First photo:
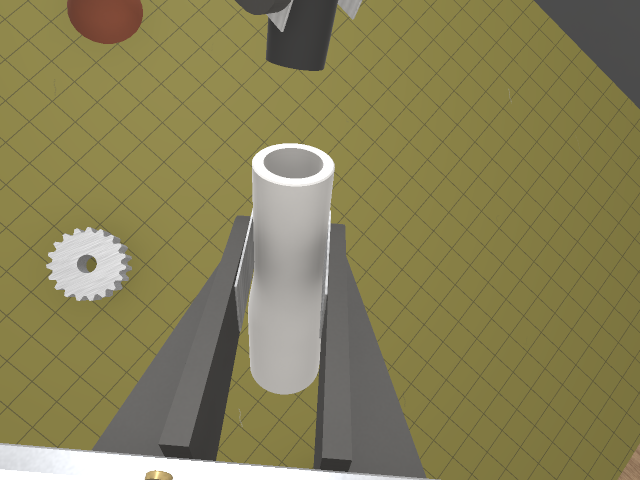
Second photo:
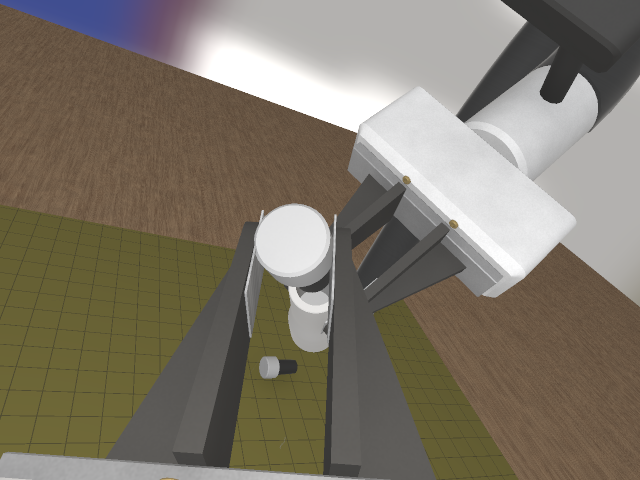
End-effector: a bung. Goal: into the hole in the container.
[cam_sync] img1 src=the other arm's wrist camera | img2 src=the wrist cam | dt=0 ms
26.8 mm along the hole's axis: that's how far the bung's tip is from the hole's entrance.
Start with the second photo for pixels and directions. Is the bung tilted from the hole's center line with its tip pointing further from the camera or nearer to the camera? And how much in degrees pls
further, 2.4°

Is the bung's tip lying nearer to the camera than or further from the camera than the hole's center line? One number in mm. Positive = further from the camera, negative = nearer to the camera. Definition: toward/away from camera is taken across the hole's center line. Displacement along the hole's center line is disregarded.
-3

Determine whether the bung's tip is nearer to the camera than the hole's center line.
yes

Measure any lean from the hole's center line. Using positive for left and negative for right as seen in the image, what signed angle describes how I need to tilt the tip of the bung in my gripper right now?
9.9°

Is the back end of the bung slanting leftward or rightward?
It slants leftward.
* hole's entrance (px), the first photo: (293, 162)
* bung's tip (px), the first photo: (295, 63)
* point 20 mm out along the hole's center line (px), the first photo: (296, 94)
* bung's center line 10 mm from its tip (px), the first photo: (300, 20)
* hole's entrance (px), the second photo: (315, 286)
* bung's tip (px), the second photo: (312, 273)
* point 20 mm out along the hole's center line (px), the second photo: (316, 271)
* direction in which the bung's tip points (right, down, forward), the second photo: [0.16, 0.33, 0.93]
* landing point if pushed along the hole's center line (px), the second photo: (311, 292)
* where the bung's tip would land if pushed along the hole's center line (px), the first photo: (291, 156)
